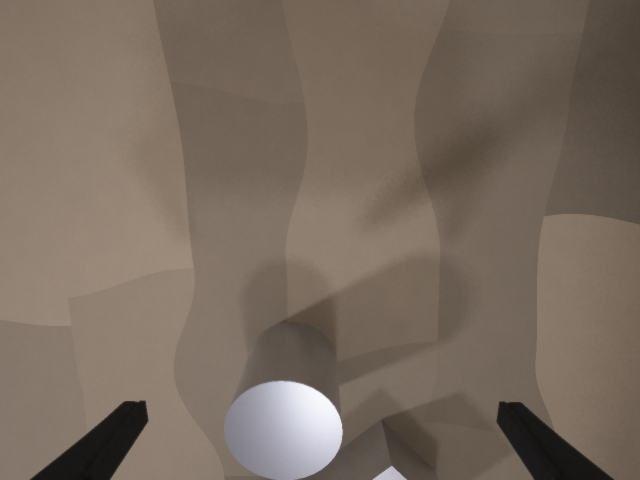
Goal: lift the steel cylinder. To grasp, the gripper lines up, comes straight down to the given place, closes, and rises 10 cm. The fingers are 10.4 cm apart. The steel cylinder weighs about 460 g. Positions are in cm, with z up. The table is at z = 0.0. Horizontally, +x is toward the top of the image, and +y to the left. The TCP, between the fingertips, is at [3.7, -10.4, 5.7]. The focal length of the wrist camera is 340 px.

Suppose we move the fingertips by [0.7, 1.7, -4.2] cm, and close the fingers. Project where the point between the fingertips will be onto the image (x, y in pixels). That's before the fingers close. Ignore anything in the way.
[281, 322]

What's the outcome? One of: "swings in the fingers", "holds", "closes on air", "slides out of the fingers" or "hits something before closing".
closes on air

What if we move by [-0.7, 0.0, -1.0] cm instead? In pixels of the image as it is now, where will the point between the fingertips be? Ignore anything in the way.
[321, 407]

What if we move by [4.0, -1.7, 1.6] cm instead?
[396, 312]

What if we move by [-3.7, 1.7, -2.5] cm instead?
[279, 444]

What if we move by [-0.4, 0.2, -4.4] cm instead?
[317, 344]
